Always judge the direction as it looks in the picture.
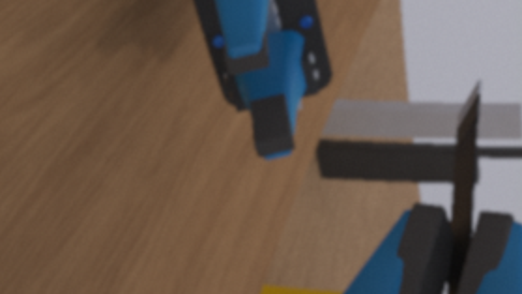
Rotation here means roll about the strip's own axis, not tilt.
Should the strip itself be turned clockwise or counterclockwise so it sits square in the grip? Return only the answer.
counterclockwise
